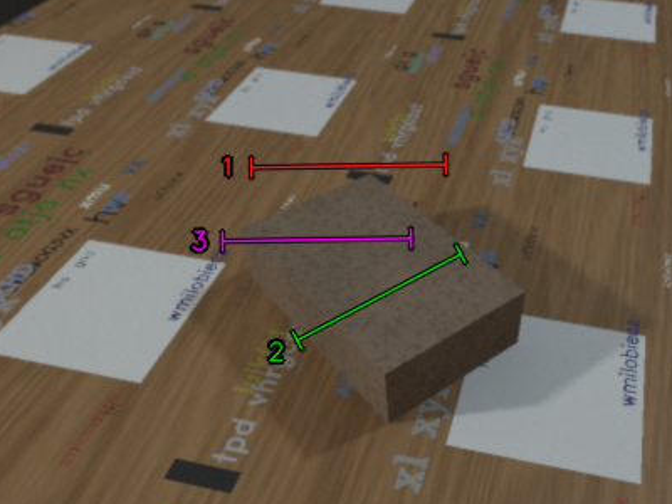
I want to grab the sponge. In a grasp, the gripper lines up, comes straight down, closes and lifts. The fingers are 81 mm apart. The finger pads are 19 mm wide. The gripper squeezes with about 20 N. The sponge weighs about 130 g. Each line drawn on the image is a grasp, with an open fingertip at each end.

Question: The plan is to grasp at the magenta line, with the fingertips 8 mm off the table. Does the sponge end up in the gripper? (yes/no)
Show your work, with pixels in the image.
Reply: Open fingertips: (222, 241) and (411, 238)
Way in: a finger hits the sponge at (414, 218).
Answer: no
